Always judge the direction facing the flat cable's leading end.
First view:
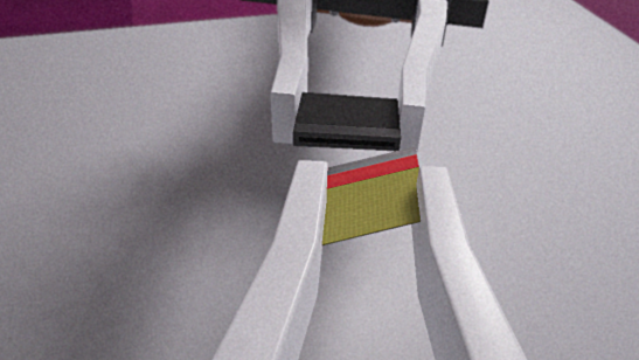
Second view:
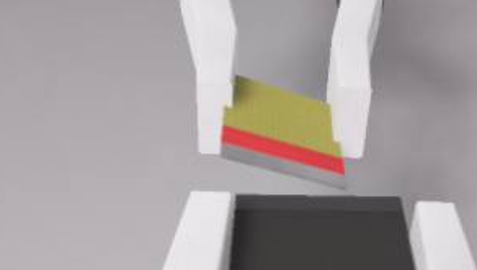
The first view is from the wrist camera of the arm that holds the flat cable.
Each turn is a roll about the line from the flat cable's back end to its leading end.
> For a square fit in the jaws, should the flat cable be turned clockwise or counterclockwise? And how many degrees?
19 degrees counterclockwise

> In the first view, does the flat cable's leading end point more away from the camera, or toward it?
away

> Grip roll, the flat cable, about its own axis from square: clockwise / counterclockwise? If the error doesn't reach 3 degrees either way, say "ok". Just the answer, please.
clockwise
